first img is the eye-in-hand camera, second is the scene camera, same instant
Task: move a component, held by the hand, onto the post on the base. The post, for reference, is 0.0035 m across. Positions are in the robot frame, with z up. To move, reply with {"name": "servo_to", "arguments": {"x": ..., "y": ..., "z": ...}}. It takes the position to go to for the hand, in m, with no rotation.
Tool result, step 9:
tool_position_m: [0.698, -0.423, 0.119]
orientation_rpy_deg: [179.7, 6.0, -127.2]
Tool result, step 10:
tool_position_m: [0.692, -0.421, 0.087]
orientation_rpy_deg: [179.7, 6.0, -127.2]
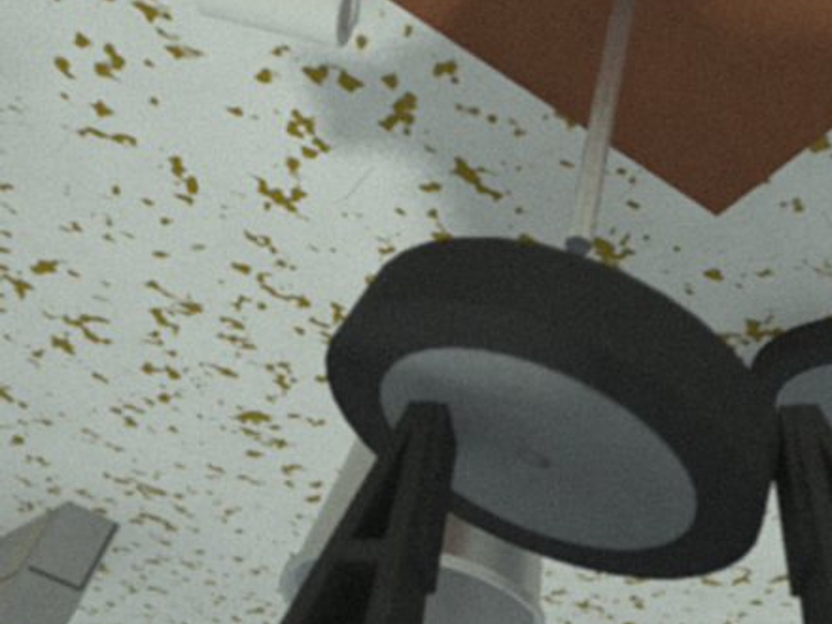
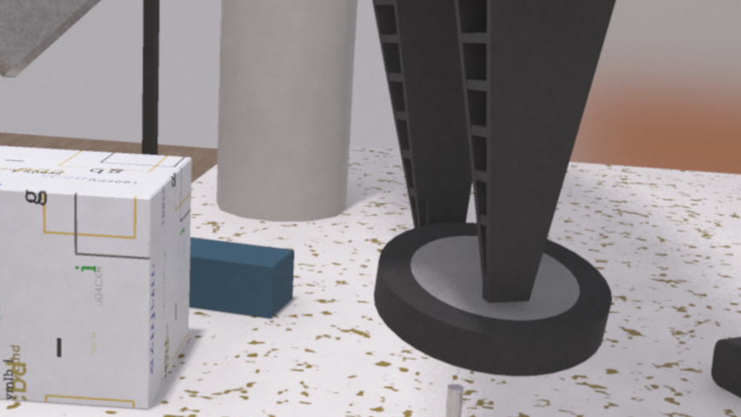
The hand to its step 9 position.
{"name": "servo_to", "arguments": {"x": 0.698, "y": -0.423, "z": 0.119}}
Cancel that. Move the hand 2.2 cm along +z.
{"name": "servo_to", "arguments": {"x": 0.692, "y": -0.421, "z": 0.109}}
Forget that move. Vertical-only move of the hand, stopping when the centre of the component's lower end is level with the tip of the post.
{"name": "servo_to", "arguments": {"x": 0.692, "y": -0.421, "z": 0.070}}
